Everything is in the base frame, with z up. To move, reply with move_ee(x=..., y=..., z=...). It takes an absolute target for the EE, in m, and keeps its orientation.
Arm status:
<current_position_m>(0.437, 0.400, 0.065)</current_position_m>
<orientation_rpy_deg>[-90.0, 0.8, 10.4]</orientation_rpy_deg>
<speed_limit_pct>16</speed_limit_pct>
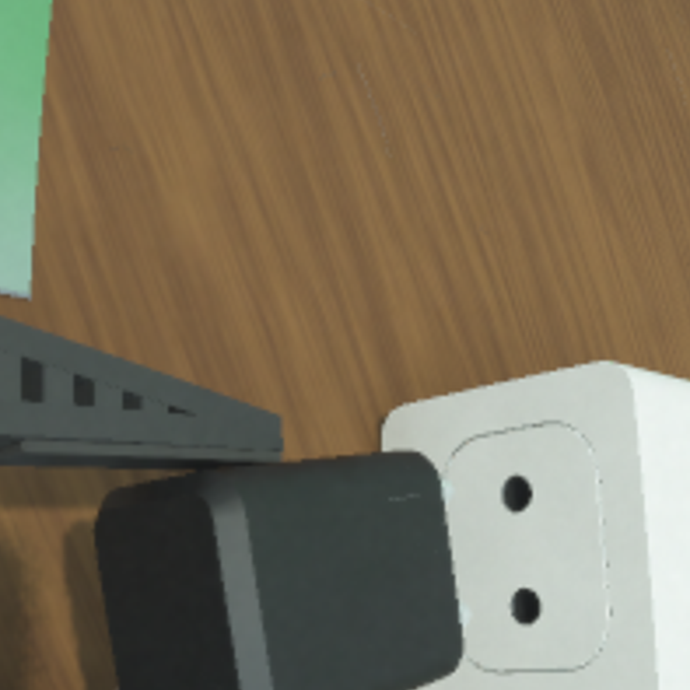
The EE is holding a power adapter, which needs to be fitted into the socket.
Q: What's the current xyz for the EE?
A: (0.437, 0.400, 0.065)
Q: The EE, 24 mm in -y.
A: move_ee(x=0.437, y=0.376, z=0.065)
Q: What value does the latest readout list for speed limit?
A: 16%
